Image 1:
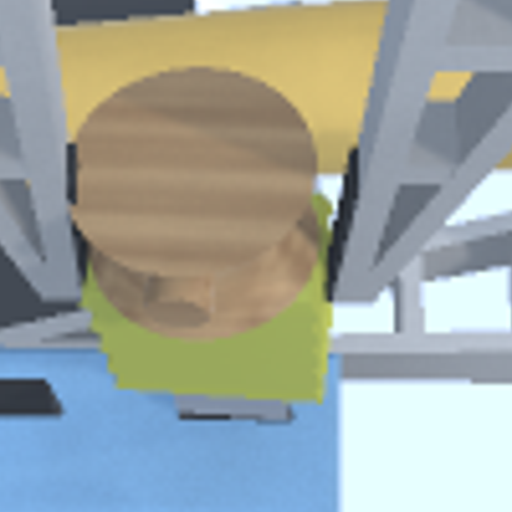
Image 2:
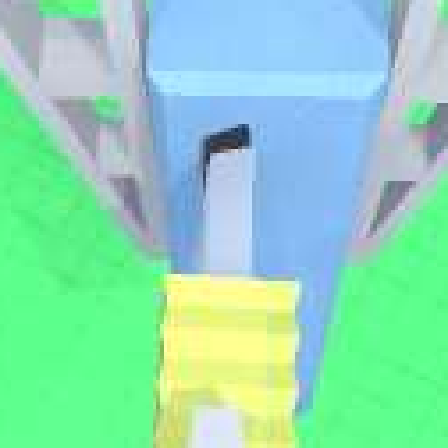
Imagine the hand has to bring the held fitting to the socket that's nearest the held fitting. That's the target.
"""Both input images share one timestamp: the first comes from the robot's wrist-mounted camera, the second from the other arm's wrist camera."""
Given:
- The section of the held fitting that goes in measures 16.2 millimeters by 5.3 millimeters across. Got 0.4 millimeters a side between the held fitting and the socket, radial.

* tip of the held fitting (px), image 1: [235, 400]
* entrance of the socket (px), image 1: [236, 401]
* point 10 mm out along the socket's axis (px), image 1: [239, 373]
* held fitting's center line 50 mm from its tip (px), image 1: [198, 217]
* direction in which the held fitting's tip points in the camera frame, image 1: [0.15, 0.27, 0.95]
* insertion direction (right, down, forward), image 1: [0.03, 0.26, 0.96]
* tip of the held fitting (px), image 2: [227, 176]
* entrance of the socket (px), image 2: [225, 168]
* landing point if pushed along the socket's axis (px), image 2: [227, 169]
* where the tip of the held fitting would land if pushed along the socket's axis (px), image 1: [235, 403]
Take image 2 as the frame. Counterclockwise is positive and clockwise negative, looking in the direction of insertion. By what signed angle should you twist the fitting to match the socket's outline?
+6.2°
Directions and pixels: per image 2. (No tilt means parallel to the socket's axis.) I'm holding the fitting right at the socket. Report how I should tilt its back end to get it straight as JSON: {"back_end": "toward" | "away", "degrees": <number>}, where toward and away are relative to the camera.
{"back_end": "toward", "degrees": 7.1}
